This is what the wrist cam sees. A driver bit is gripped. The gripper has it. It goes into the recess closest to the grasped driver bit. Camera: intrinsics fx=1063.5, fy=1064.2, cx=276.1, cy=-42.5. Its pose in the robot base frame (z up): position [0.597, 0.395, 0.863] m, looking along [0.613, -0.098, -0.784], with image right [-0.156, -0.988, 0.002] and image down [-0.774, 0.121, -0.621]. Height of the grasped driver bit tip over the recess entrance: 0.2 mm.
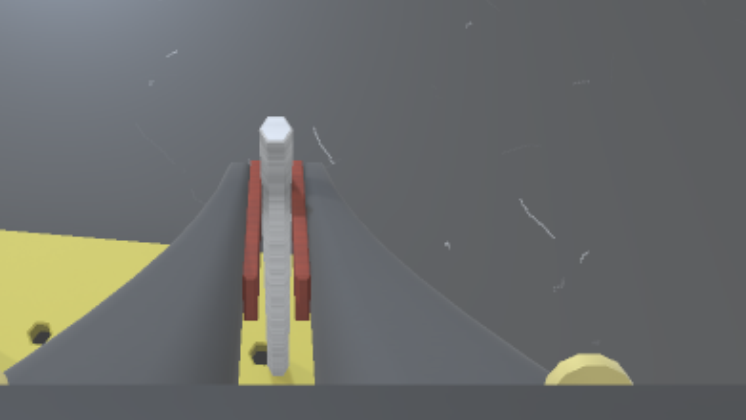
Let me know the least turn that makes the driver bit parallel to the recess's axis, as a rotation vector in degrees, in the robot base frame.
[1, 1, 0]

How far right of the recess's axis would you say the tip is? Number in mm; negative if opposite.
3

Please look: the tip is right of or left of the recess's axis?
Right

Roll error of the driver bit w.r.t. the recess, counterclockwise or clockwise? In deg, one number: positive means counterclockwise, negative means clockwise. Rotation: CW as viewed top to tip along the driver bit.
5
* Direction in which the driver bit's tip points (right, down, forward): [0.00, 0.60, 0.80]

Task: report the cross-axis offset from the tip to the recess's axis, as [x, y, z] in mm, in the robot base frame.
[2.4, 2.4, 0.0]
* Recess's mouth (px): (261, 354)

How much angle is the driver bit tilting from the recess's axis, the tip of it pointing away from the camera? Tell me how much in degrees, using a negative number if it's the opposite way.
1

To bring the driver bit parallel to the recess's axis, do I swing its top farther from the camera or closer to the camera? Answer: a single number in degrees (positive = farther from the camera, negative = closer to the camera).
1

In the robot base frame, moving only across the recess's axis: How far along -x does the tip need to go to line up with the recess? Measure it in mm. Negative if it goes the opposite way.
-2

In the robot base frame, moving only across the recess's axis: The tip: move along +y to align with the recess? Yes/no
Yes

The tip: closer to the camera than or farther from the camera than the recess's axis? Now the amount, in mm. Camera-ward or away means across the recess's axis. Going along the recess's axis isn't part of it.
2 mm closer

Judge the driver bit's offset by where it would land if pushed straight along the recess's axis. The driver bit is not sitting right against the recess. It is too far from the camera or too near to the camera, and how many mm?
Too near to the camera, by 2 mm.

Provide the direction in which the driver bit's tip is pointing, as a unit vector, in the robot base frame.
[0.02, -0.01, -1.00]

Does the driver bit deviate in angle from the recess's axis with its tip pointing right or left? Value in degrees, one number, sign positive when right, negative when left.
0
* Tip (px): (278, 366)
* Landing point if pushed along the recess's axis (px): (278, 366)
